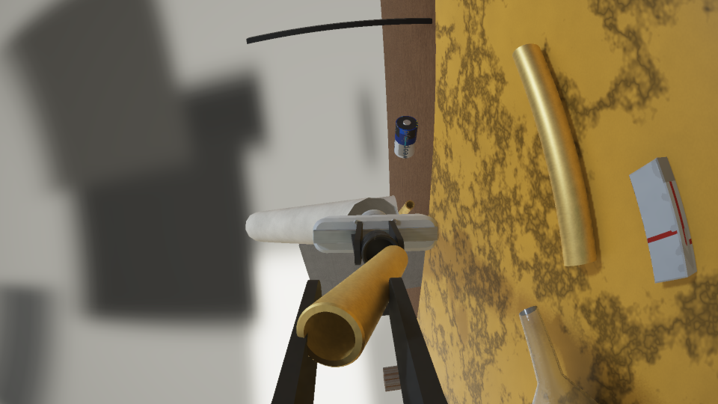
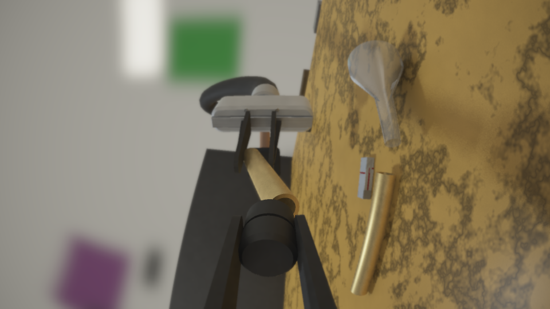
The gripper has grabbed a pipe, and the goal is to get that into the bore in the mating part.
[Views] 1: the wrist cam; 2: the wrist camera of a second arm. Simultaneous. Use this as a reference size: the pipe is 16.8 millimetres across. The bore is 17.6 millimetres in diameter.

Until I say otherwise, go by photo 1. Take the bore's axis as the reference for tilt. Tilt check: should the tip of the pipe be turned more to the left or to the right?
left

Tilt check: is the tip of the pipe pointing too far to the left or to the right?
right

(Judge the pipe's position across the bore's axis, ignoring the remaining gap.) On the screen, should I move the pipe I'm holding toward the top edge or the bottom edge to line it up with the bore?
top

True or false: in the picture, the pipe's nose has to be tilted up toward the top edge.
True

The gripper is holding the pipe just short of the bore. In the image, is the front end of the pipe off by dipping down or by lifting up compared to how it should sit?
down

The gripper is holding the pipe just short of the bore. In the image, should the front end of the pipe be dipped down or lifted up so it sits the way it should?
up

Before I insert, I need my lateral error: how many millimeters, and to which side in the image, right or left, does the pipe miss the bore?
6 mm, right

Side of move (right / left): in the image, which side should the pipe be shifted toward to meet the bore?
Left
